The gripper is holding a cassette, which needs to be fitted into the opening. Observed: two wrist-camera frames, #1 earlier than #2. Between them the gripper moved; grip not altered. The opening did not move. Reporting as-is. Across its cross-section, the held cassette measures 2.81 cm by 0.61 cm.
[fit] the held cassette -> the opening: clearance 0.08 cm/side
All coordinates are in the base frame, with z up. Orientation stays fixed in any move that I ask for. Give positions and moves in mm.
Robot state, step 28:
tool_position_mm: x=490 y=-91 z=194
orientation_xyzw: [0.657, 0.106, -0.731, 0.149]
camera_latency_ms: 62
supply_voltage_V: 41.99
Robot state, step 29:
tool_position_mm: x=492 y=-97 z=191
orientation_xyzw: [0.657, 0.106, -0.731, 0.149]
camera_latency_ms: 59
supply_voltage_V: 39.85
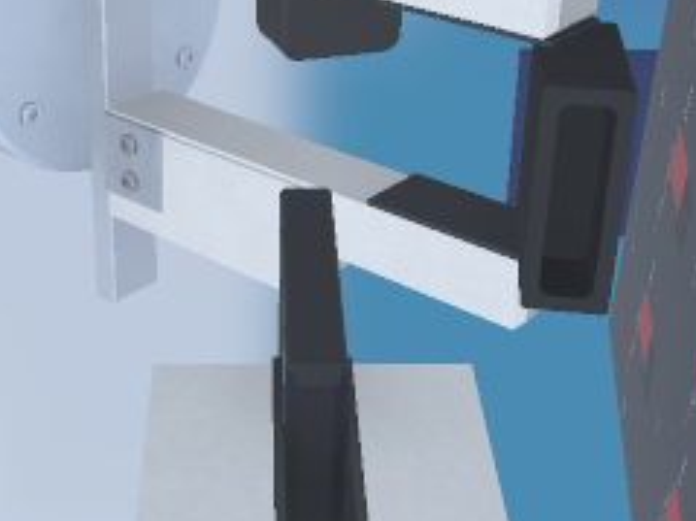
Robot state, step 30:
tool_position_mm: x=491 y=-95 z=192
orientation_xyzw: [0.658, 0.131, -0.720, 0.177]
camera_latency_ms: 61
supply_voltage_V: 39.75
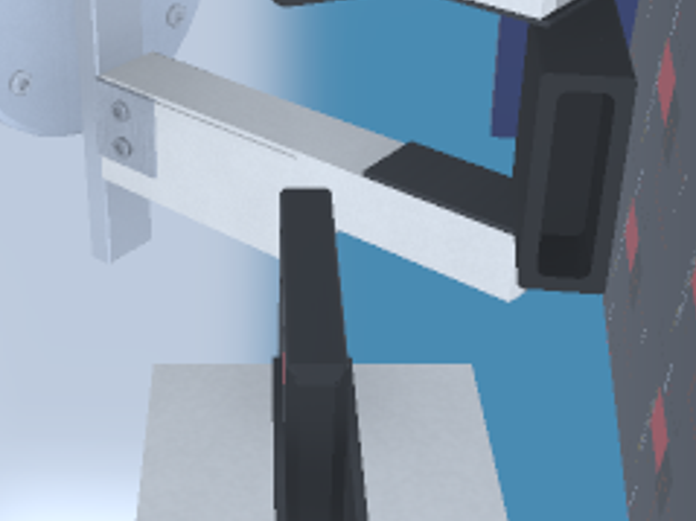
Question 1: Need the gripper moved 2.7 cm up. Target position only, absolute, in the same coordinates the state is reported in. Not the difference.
x=491 y=-95 z=219

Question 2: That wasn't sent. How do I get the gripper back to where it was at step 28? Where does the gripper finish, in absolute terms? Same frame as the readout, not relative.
x=490 y=-91 z=194
